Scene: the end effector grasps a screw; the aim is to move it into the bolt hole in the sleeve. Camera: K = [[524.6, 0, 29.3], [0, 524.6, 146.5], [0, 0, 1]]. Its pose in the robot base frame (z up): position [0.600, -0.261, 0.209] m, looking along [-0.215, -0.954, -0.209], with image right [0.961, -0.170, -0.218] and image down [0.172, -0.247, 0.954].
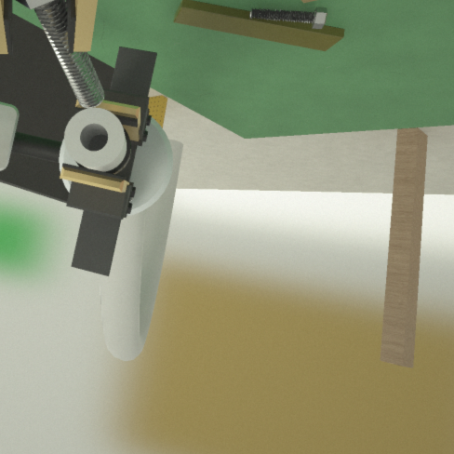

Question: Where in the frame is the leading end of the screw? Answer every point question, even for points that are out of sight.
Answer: (91, 98)
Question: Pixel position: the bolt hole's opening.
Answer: (94, 137)
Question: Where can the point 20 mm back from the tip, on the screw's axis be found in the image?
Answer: (70, 50)
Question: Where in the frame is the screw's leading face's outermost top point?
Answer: (93, 88)
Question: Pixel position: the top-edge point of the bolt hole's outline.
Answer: (93, 123)
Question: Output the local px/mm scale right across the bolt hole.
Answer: 3.4
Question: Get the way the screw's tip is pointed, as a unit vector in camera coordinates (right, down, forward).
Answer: [0.37, 0.56, 0.74]
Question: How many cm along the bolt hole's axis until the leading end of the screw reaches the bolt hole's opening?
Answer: Unclear when looking along the axis: roughly 0.00 to 0.70 cm. A side view would settle it.
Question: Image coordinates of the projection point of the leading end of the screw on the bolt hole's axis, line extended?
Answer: (92, 135)
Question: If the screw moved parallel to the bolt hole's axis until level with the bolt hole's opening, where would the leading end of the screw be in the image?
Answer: (93, 101)
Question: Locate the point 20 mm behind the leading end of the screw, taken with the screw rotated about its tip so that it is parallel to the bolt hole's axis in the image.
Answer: (85, 83)
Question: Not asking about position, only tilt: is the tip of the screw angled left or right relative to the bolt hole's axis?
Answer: Right
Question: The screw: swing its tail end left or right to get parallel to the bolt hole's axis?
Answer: Right
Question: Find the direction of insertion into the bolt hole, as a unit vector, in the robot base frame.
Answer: [0.00, -0.99, -0.16]
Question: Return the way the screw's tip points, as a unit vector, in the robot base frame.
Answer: [0.29, -0.91, 0.30]
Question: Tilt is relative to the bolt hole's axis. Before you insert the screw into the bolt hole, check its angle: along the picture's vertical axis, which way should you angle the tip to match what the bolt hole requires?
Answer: Up
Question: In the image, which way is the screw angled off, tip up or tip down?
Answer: Tip down
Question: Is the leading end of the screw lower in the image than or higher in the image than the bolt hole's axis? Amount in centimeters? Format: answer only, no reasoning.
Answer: 1.09 cm higher
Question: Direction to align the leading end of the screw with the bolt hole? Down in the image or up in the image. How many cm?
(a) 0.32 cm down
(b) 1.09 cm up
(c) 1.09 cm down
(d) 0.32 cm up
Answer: c
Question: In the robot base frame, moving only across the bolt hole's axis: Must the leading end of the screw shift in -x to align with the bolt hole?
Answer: No
